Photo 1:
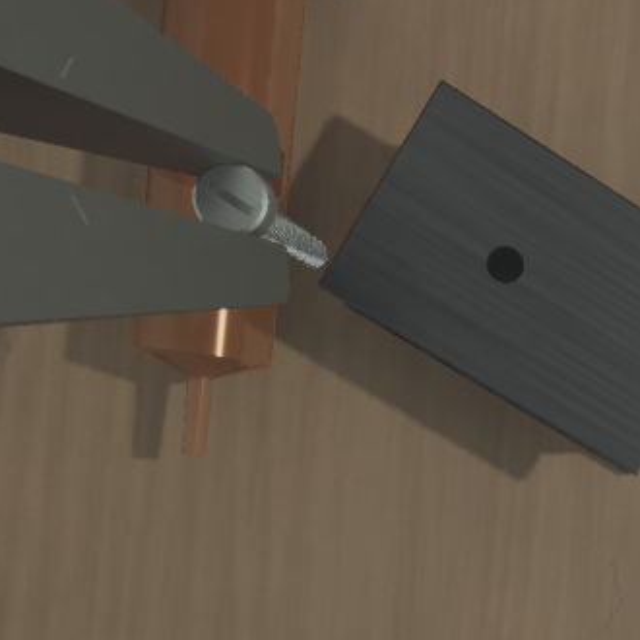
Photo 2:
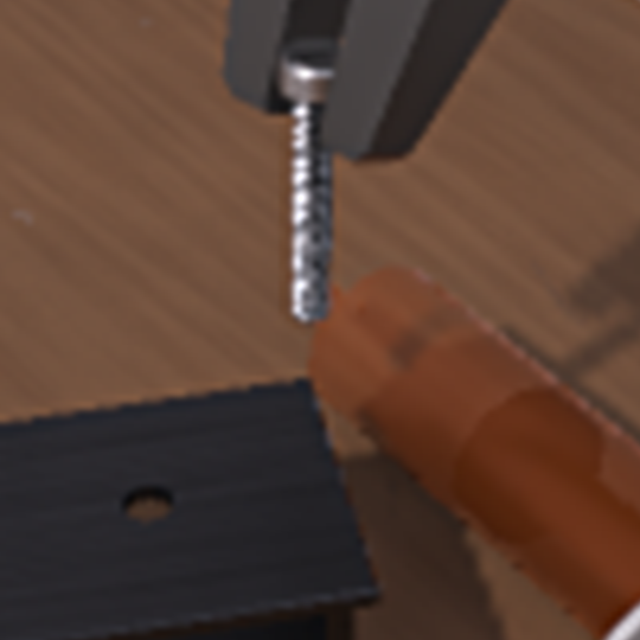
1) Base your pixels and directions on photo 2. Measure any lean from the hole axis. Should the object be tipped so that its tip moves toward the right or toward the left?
Its tip should move toward the right.
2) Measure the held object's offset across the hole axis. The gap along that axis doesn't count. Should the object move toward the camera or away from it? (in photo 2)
toward
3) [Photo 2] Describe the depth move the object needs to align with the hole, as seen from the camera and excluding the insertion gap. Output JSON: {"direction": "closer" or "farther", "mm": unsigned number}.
{"direction": "closer", "mm": 16.5}
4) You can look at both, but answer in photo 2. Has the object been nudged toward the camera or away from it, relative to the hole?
Away from it
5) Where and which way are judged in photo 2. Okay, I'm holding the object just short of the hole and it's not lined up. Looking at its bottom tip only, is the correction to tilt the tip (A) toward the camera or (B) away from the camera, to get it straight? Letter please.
B
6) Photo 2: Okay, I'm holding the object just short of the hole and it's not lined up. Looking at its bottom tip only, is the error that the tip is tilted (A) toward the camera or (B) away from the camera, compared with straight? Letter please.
A
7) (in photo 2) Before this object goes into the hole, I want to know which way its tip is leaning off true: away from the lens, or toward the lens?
Toward the lens
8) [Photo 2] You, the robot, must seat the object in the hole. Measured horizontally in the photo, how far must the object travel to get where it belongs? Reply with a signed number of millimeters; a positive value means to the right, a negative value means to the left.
-18.0 mm
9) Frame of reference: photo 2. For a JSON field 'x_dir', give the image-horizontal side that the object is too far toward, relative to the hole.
right
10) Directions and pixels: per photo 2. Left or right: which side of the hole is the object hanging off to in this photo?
right
